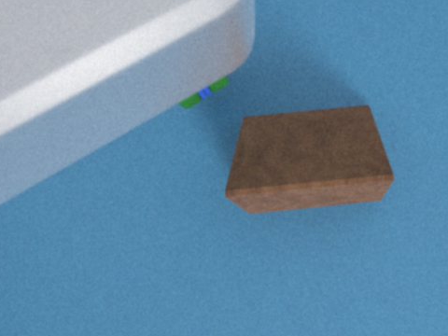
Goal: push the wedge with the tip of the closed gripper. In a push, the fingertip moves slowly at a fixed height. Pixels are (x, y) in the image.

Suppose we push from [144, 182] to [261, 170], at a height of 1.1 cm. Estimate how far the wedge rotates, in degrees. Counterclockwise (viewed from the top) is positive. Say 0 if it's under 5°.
0
